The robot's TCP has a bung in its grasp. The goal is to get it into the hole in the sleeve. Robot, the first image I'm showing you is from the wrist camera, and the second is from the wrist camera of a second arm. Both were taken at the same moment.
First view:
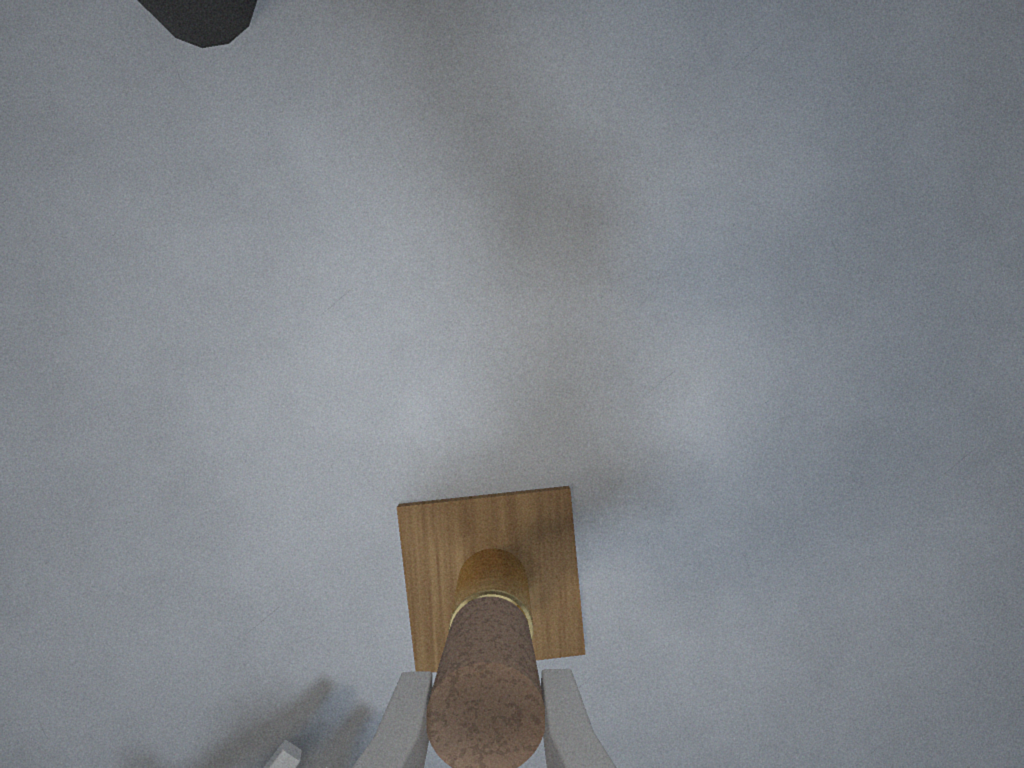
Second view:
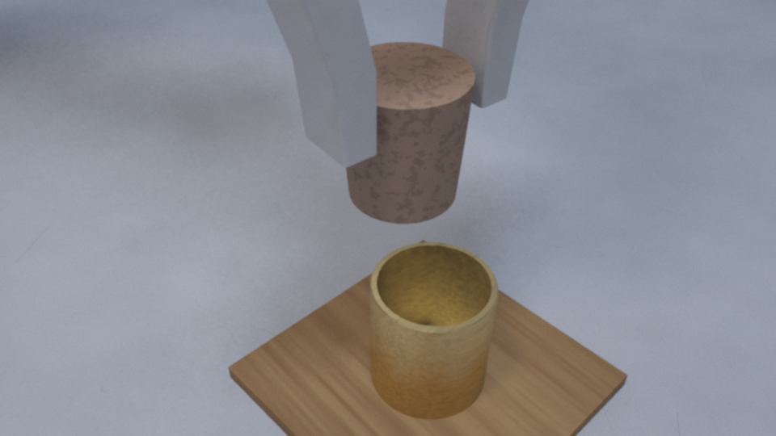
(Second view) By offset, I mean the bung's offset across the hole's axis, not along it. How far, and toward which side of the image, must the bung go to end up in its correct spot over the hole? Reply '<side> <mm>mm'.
right 9.8mm
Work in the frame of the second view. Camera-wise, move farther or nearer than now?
Nearer
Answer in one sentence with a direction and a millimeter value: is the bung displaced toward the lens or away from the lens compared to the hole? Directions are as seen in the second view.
It is displaced 10.9 mm away from the lens.
